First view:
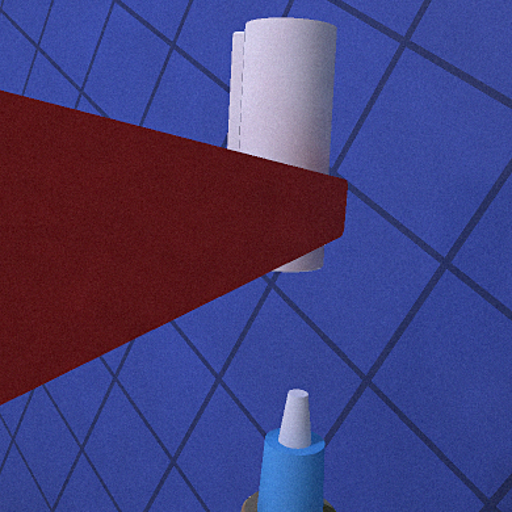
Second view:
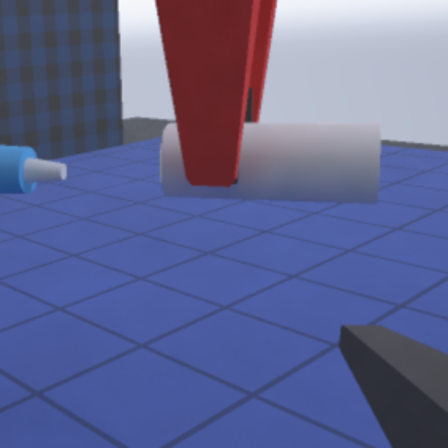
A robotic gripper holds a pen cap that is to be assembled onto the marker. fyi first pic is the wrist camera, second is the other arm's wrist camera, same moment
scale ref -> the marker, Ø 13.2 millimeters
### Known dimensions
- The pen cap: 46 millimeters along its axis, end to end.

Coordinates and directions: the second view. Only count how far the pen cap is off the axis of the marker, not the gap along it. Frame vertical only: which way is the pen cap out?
Toward the top
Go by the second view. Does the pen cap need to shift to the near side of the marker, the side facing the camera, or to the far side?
near
